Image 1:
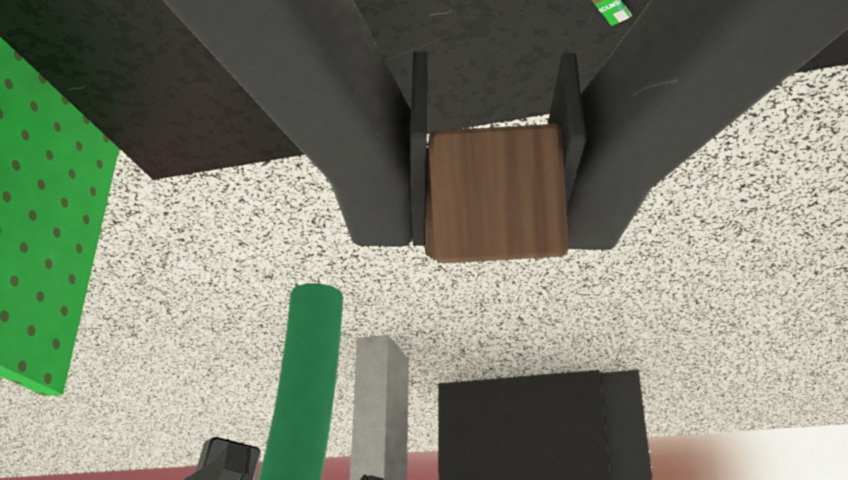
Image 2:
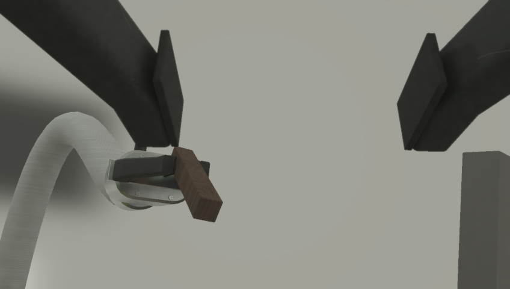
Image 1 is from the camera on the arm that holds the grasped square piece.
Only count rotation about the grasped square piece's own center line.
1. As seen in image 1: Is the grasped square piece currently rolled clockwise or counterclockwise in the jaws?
Counterclockwise
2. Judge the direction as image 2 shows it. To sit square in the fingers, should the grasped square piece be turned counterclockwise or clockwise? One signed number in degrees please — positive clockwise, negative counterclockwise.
-4
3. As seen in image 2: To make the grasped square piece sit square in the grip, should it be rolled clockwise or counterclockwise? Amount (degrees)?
4° counterclockwise
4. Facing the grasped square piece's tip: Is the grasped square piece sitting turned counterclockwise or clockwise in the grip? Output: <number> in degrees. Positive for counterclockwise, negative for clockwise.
-4
